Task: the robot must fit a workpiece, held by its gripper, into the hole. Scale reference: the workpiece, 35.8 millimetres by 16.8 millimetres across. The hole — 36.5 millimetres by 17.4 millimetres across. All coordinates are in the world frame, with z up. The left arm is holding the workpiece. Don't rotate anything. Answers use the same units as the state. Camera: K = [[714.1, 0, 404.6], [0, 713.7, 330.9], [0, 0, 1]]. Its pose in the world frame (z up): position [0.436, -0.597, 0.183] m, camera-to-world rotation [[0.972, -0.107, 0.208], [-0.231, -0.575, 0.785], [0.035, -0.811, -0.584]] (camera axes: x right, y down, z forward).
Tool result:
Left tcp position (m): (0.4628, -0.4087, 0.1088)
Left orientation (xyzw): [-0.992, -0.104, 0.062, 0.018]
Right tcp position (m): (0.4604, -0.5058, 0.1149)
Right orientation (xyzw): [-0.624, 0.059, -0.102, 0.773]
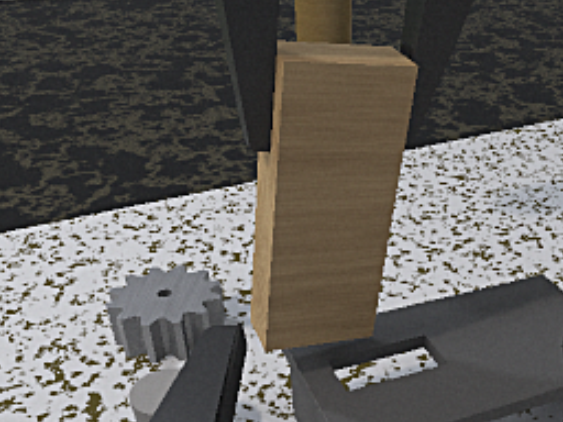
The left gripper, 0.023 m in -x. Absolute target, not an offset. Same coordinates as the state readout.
(0.4398, -0.4087, 0.1088)

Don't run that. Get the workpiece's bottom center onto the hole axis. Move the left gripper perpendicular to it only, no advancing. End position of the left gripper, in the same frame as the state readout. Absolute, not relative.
(0.4868, -0.4152, 0.1088)
